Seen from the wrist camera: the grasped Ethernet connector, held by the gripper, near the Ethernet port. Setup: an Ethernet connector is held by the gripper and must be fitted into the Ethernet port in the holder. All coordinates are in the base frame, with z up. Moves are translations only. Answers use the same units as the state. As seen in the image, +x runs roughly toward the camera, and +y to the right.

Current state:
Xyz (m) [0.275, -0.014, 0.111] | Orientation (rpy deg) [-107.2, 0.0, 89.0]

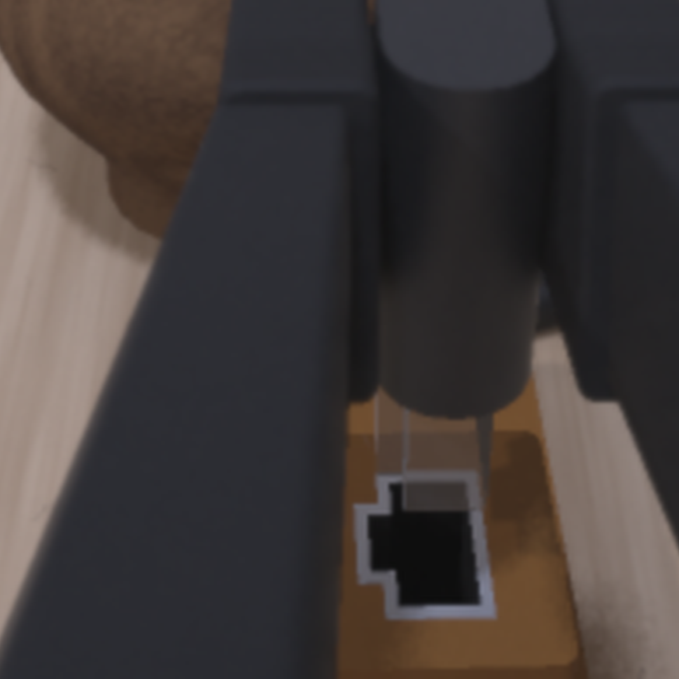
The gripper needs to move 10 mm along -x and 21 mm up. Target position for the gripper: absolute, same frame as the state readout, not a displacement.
[0.265, -0.014, 0.132]

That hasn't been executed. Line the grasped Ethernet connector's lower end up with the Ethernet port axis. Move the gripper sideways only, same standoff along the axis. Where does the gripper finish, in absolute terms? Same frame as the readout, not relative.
[0.275, -0.014, 0.111]
